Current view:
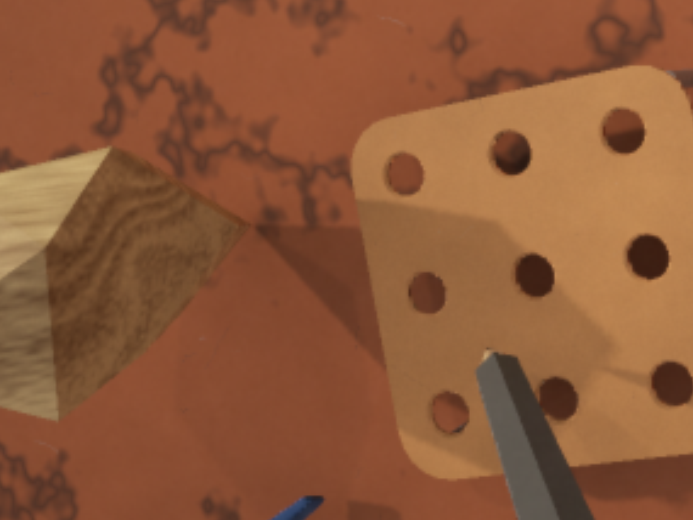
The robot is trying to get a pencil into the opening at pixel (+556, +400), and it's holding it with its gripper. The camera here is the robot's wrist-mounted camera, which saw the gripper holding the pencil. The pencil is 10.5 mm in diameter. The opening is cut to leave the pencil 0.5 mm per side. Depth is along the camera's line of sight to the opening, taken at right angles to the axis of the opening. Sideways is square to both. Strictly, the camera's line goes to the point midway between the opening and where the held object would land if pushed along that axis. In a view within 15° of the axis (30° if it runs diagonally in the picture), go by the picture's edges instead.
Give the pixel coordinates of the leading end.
[488, 349]

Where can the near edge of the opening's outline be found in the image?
[573, 389]

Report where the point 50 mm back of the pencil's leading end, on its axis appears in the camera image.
[513, 413]

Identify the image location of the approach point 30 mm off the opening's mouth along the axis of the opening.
[489, 449]

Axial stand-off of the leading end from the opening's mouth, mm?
13.7 mm

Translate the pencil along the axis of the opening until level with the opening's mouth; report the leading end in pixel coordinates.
[519, 332]

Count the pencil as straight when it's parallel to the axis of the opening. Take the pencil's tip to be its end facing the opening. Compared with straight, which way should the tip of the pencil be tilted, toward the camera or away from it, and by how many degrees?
Toward the camera, 34°

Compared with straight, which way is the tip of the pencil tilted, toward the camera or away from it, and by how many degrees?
Away from the camera, 34°

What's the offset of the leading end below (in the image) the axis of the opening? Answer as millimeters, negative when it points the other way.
-20.0

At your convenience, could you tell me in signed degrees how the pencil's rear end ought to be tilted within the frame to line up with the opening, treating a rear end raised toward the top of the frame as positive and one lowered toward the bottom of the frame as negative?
+18°

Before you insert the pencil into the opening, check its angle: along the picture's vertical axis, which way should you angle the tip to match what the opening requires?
Down

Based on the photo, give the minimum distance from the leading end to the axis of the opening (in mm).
20.0 mm
